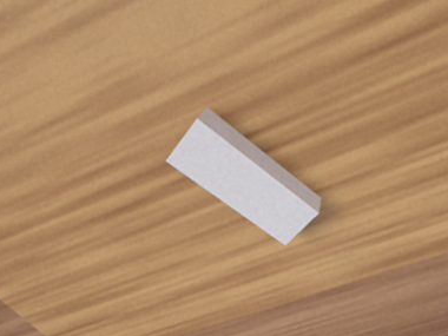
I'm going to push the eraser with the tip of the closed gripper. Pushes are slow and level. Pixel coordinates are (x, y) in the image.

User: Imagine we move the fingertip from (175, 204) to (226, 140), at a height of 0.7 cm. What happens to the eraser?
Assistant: It slides, and turns clockwise by about 45° (seen from above).
